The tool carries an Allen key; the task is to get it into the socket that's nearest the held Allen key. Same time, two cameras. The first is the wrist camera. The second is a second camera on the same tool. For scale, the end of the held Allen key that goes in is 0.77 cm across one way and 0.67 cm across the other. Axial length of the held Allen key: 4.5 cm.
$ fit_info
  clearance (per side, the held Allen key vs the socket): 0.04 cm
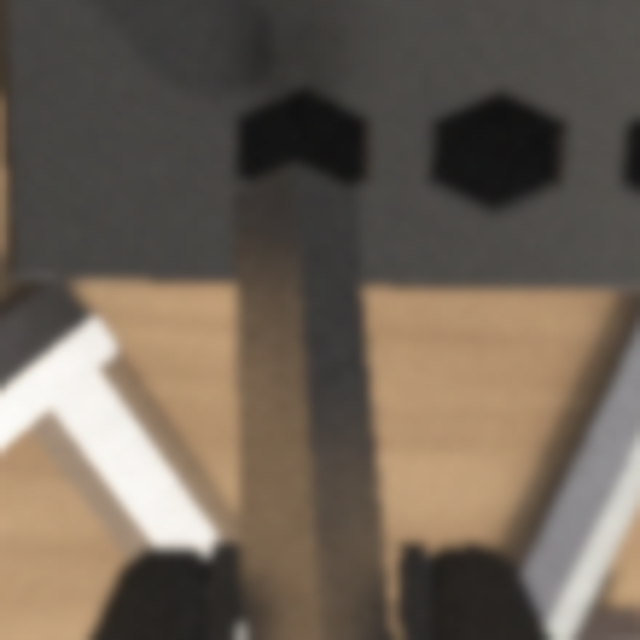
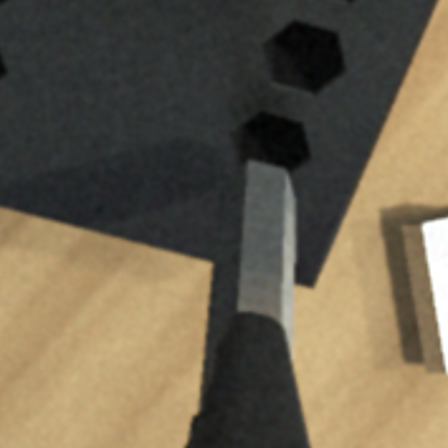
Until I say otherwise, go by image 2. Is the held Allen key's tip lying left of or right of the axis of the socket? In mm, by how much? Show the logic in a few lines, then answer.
Tip at (258,189), socket at (269,147)
Gap along the axis ≈ 7.3 mm
Pushed straight in, it lands at (261,148)
Its miss has a component of 8.5 px left
Scale that way ≈ 9.63 px/mm
Offset = 8.5 / 9.63 = 0.9 mm
=> left, 0.9 mm
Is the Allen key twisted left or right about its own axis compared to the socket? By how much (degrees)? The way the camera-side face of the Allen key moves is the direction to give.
left, 2 degrees
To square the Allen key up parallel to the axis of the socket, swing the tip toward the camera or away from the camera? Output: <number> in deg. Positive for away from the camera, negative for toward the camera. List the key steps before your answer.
If it were straight, the Allen key would be seen about 36° from end-on
It's seen about 34° from end-on
Its rear end leans 36 - 34 = 2° toward the camera, so its tip points away from the camera
=> -2
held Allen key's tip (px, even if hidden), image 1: (294,214)
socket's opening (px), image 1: (302,150)
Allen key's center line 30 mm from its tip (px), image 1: (314,592)
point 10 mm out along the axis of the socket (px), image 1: (301,255)
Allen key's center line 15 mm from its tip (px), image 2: (252,280)
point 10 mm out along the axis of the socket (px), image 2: (266,203)
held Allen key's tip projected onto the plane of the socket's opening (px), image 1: (294,139)
